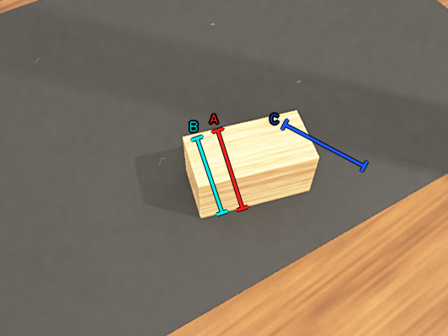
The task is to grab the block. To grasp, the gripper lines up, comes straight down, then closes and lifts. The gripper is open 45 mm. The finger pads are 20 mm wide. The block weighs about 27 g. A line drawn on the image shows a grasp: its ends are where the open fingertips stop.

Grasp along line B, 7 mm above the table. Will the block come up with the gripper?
Yes.
